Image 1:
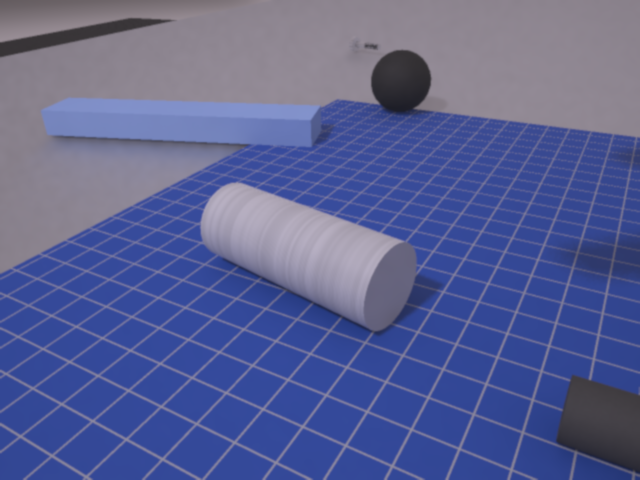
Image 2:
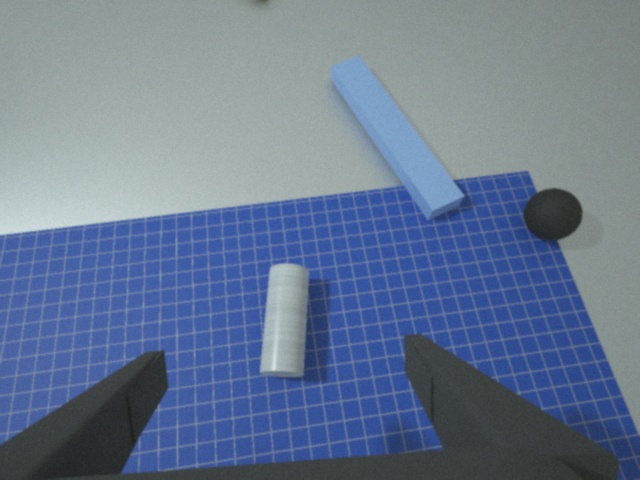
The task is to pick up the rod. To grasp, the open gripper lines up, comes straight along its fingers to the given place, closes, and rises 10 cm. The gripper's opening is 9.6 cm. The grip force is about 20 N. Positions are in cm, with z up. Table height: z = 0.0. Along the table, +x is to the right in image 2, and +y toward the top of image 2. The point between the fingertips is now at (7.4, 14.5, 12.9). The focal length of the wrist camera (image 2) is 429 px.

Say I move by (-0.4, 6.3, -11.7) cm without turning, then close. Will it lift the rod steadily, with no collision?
Yes

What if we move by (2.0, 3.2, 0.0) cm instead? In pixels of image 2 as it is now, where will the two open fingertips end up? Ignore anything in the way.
(225, 292) and (444, 279)

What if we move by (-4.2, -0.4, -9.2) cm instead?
(143, 399) and (305, 387)

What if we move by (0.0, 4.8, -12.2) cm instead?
(231, 325) and (366, 316)

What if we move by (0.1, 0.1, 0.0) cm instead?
(168, 365) and (405, 349)

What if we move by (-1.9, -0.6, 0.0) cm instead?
(116, 384) and (358, 367)

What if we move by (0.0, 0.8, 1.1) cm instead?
(160, 342) and (407, 326)

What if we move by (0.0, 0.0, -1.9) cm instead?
(180, 375) and (396, 360)
